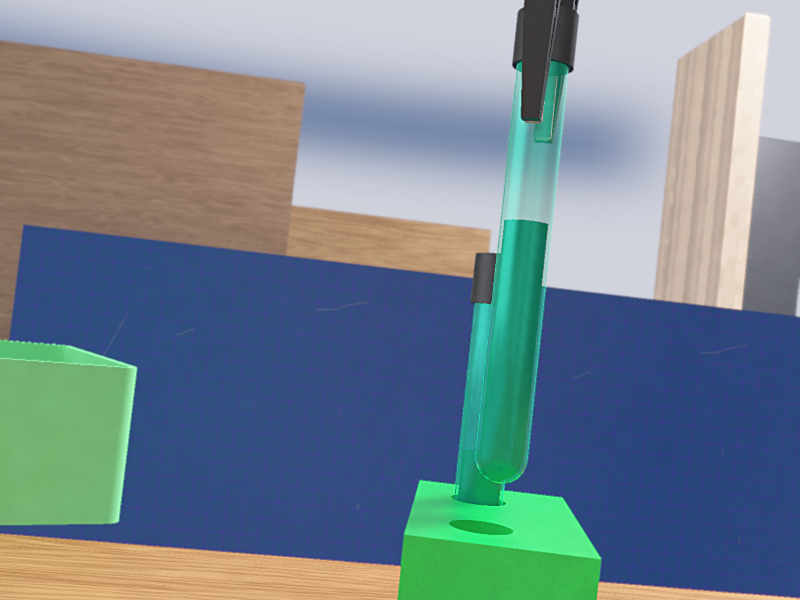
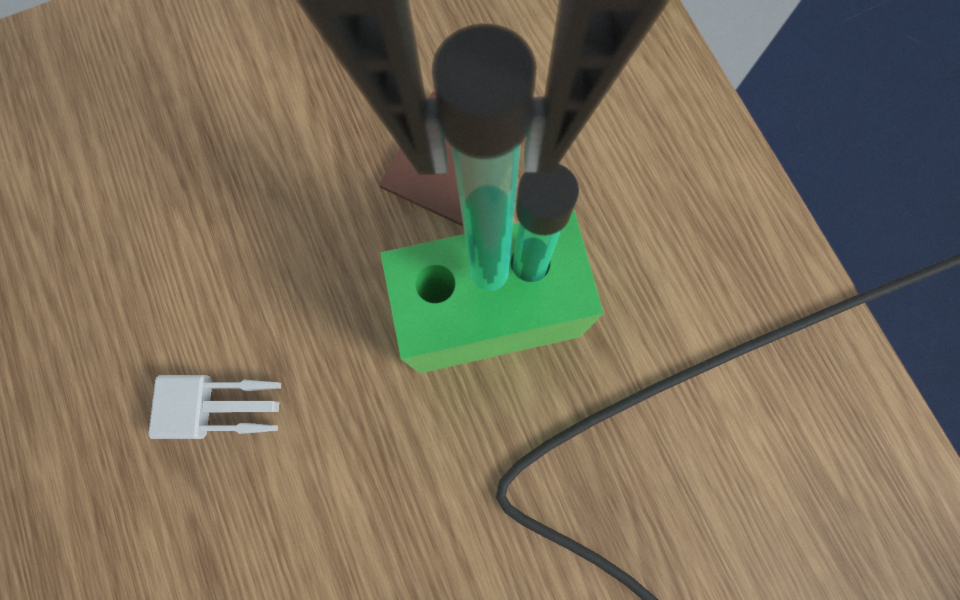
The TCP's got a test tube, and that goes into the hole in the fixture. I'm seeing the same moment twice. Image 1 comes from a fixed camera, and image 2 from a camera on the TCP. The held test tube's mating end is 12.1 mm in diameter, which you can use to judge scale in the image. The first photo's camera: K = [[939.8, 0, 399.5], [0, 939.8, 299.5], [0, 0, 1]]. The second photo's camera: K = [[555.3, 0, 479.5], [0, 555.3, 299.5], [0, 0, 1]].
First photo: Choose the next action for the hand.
Move the test tube 2.8 mm to the left and 18.4 mm toward the viewer. Then push it straight in.
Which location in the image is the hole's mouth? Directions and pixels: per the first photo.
[481, 527]
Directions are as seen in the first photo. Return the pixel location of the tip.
[498, 482]
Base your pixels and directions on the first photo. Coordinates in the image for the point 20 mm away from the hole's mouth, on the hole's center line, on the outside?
[491, 432]
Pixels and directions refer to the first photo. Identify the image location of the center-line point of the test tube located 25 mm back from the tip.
[510, 374]
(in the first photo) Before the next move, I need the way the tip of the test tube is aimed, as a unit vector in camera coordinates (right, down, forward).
[-0.11, 0.99, -0.03]
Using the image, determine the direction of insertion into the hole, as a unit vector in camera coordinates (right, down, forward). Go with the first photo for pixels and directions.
[-0.11, 0.99, -0.03]
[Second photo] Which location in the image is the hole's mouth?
[435, 283]
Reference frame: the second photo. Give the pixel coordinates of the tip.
[489, 277]
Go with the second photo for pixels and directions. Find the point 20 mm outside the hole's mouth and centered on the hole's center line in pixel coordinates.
[429, 267]
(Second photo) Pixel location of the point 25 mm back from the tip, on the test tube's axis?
[489, 254]
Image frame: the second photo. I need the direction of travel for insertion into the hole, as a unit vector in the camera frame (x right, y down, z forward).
[0.02, 0.22, 0.97]
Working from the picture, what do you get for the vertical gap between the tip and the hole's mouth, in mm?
7.1
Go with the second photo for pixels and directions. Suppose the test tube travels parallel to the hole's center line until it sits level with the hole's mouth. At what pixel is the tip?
[489, 282]
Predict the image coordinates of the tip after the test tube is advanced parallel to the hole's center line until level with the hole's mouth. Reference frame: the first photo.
[495, 513]
